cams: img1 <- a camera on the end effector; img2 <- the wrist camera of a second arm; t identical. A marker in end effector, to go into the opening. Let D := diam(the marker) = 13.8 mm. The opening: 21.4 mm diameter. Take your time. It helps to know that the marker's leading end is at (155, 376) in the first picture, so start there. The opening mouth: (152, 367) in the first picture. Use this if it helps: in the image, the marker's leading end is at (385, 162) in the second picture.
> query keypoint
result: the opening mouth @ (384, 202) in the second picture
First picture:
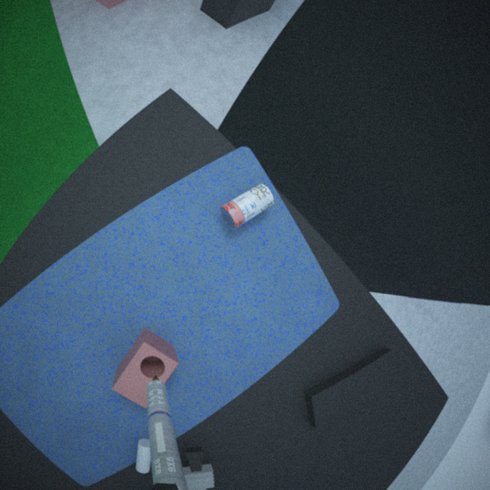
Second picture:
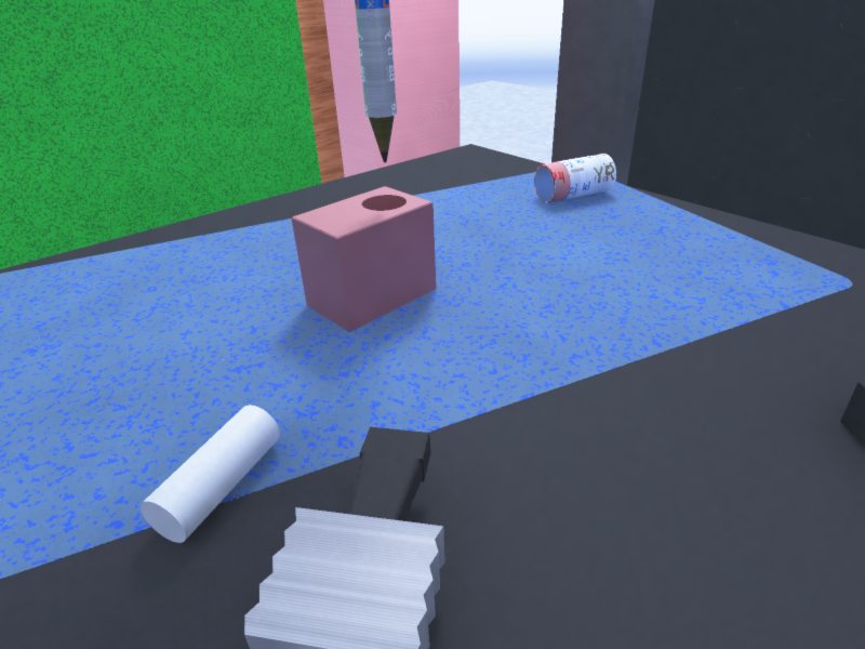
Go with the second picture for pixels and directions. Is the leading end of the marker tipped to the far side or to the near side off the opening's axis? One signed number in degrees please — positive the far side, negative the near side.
0
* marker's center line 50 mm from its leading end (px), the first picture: (158, 409)
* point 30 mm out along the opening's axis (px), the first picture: (153, 382)
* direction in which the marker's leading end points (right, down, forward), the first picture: [-0.34, 0.04, 0.94]
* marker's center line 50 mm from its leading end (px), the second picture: (375, 41)
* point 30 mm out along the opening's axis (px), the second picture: (378, 138)
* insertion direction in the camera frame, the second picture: [0.04, 0.85, 0.53]
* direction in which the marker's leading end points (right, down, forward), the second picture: [0.04, 0.85, 0.53]
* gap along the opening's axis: 19.1 mm
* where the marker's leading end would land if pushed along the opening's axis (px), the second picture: (388, 202)
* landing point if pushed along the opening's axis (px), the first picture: (154, 366)
